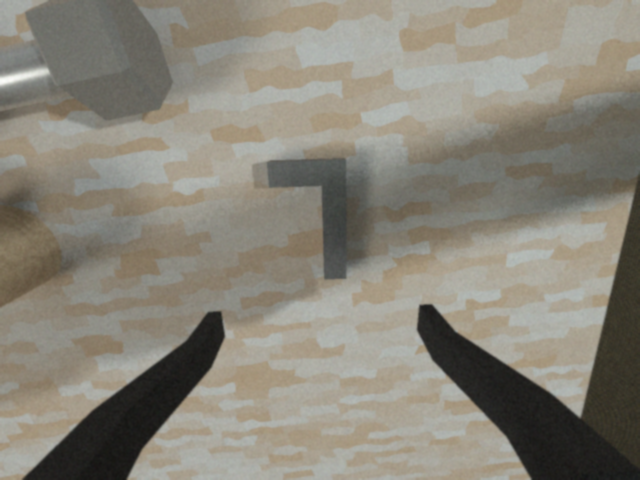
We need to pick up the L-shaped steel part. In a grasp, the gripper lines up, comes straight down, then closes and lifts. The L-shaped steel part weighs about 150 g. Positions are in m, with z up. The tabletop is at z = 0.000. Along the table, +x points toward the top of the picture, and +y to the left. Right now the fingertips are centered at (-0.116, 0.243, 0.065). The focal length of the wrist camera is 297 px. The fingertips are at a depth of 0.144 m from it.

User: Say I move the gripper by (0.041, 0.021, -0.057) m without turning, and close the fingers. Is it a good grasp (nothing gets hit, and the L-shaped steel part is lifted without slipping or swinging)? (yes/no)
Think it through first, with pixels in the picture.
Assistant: Open fingertips: (207, 211) and (360, 207)
Their height above the table: 0.008 m
Way in: clear.
The fingers overlap it by 0.005 m from their tips.
Width at the pads: 0.014 m
Once gripped, the pads press on it head-on.
Weight: about 150 g
Center of mass: (323, 207), 0.007 m horizontally from the middle of where it's gripped
The pads can hold that.
Answer: yes

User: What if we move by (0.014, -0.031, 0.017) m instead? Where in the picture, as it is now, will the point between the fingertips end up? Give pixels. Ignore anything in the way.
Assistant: (397, 315)

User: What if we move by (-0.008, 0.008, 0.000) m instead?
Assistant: (303, 334)

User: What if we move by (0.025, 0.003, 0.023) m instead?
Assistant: (313, 302)

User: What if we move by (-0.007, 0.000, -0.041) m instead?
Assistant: (319, 291)

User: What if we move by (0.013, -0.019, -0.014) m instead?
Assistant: (357, 283)

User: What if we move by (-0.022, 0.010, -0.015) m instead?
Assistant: (301, 338)

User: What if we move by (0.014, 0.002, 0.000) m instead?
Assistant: (316, 295)

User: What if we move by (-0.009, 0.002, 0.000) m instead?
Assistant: (317, 336)
